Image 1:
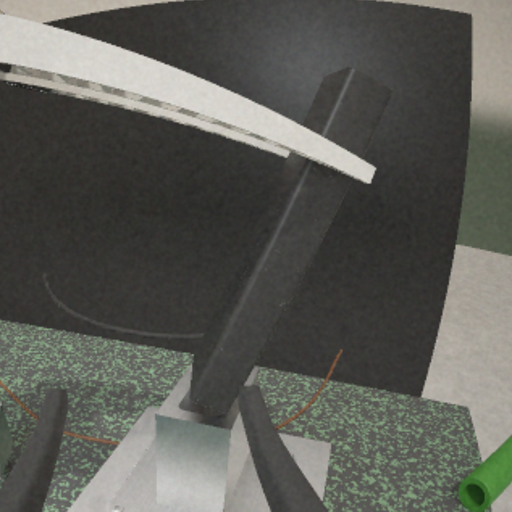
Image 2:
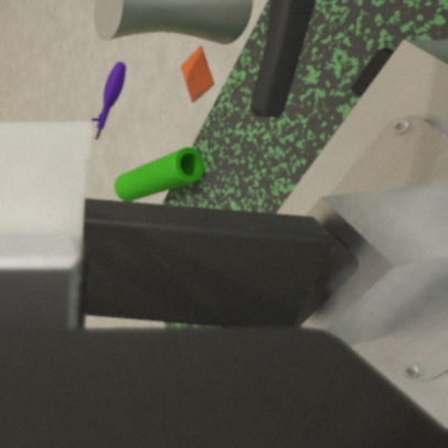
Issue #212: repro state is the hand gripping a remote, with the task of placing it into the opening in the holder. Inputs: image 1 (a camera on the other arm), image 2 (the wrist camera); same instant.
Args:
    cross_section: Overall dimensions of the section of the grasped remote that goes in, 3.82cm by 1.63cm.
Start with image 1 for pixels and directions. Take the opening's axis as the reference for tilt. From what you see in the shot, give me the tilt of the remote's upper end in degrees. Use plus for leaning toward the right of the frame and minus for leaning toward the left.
22°
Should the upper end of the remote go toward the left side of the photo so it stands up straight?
Yes
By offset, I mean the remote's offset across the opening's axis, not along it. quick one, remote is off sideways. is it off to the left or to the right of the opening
to the left
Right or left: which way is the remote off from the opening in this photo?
It's off to the left.
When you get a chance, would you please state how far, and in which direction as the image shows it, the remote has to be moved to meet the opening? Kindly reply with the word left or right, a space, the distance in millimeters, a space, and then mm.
right 1 mm
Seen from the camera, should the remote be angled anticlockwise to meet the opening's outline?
No
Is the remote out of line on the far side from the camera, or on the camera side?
On the camera side, 5 mm.
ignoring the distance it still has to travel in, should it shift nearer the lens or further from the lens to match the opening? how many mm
further from the lens, 5 mm
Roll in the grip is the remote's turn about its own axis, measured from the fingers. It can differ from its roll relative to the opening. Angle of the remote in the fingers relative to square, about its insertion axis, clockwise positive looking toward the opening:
+10°
